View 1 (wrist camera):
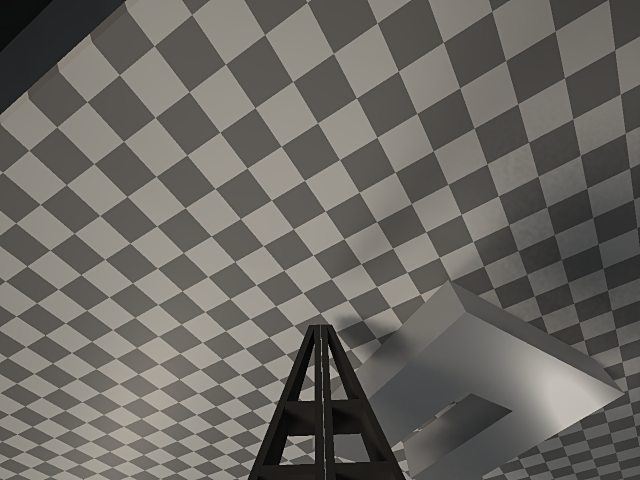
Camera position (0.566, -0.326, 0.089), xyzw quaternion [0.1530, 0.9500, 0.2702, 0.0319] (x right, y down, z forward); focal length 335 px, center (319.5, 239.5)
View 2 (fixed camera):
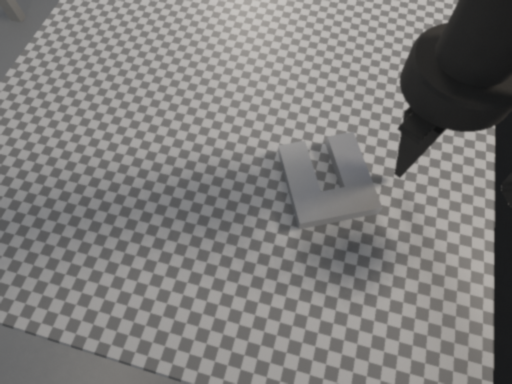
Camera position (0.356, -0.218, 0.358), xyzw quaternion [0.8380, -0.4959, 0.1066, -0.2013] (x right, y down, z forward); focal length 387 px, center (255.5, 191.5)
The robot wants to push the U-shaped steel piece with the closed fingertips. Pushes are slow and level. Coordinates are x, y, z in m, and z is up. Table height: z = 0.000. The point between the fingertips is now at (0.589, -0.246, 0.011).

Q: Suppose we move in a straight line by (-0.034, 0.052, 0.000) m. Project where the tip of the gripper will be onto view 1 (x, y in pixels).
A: (444, 399)

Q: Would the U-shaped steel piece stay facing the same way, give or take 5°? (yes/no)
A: yes

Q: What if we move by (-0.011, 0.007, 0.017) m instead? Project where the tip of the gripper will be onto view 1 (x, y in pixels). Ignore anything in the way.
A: (367, 383)
